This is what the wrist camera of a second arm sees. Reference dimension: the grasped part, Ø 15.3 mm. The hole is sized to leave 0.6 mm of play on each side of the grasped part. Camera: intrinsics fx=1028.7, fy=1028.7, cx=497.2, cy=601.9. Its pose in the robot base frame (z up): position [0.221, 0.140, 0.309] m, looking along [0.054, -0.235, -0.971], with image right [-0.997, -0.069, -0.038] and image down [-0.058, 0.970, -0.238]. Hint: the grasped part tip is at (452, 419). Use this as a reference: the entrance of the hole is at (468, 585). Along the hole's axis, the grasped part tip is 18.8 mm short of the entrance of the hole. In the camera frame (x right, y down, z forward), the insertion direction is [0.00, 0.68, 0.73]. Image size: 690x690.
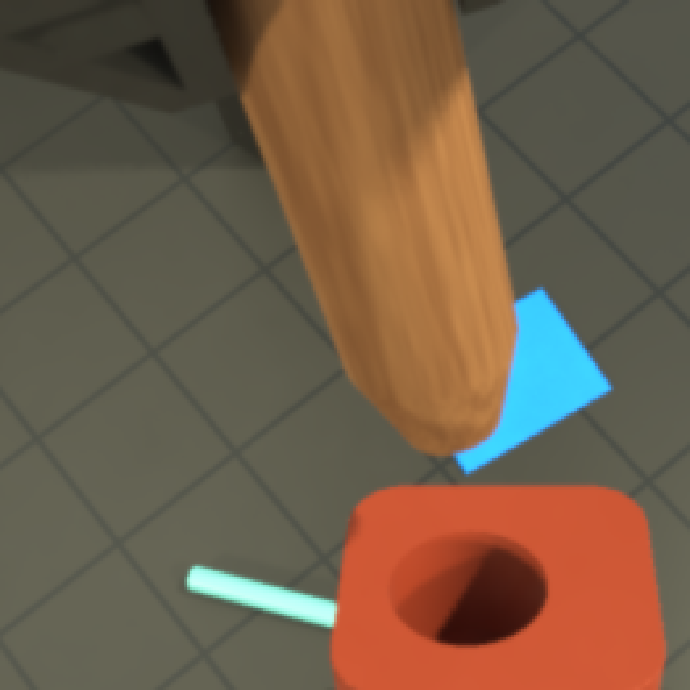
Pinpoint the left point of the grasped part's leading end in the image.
(404, 427)
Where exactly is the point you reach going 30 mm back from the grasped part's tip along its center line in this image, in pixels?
(360, 101)
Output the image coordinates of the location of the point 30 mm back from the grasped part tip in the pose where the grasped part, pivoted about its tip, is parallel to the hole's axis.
(439, 75)
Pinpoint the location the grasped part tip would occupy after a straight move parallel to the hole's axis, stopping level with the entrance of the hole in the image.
(458, 564)
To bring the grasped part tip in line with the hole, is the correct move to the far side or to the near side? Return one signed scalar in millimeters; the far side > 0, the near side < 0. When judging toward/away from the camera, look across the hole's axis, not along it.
-3.2
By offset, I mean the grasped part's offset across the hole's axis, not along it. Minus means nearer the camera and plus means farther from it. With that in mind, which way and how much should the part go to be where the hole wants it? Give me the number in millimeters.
-3.2 mm
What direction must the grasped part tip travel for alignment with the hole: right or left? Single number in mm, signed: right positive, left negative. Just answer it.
1.0
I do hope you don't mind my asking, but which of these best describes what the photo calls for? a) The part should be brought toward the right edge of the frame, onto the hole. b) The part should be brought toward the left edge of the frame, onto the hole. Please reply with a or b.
a
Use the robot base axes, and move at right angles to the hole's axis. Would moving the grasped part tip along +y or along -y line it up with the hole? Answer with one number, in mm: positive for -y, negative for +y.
-2.7
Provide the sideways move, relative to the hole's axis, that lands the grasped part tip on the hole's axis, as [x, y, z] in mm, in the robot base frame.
[-1.4, 2.7, 1.5]
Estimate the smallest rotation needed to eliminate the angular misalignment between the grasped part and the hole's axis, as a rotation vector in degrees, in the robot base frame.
[6, -9, -5]
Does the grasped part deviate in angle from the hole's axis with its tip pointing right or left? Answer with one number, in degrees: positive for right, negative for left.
10.5
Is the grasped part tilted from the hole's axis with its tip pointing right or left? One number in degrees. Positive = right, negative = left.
10.5
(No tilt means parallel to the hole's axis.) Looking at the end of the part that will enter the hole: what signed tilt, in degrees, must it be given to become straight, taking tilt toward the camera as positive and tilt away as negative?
5.2°
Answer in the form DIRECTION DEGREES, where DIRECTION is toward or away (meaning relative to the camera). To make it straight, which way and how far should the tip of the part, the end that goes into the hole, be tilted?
toward 5.2
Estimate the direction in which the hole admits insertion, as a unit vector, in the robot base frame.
[0.00, 0.49, -0.87]
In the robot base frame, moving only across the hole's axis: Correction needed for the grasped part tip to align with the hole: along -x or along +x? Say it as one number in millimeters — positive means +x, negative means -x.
-1.4
